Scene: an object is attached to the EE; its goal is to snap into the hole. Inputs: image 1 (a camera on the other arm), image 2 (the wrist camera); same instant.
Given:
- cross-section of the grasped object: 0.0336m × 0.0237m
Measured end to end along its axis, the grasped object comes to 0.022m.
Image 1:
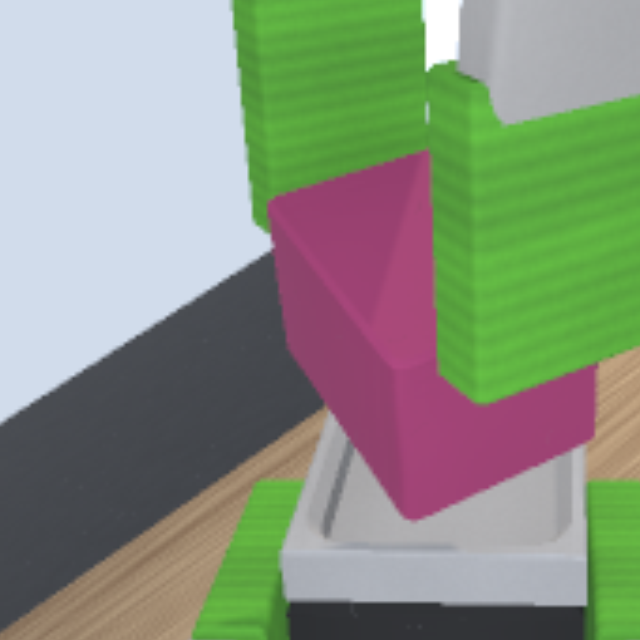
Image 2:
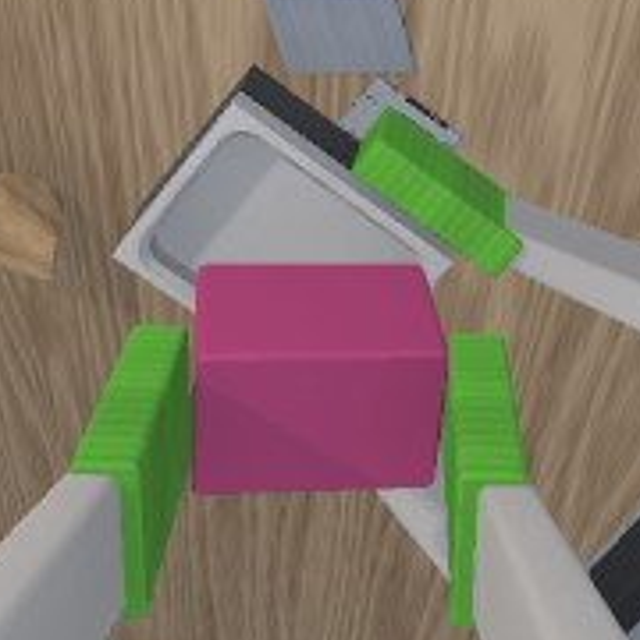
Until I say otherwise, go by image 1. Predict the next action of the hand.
Swing the object's rear end 11° away from the camera, pivoting on its leading end. Roll it 33° clockwise, as seen from its rear end. Shift the object 1.8 mm right and 6.9 mm away from the camera. Then slide it straight in.

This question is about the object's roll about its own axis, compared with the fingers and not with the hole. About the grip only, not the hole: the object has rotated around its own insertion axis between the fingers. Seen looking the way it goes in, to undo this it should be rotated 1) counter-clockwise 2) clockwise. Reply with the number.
1

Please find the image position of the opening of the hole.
[451, 439]

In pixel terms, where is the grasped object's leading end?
[434, 390]

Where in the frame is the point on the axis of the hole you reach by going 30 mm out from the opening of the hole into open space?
[444, 220]

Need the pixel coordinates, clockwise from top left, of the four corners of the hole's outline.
[367, 362], [560, 364], [557, 537], [314, 532]

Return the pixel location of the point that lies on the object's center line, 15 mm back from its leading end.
[427, 288]

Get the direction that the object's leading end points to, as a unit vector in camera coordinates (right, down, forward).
[0.00, 0.84, 0.54]

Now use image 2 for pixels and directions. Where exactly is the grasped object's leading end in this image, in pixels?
[308, 327]

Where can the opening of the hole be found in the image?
[282, 261]

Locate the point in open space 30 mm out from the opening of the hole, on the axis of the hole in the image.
[258, 364]

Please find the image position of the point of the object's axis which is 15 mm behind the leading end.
[315, 393]

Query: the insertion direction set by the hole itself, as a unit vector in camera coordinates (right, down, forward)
[0.02, -0.29, 0.96]

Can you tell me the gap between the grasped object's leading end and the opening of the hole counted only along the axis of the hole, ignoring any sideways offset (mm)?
11.5

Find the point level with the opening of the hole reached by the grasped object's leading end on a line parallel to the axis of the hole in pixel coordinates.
[314, 290]

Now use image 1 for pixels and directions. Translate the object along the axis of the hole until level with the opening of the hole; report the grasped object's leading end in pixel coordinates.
[437, 473]
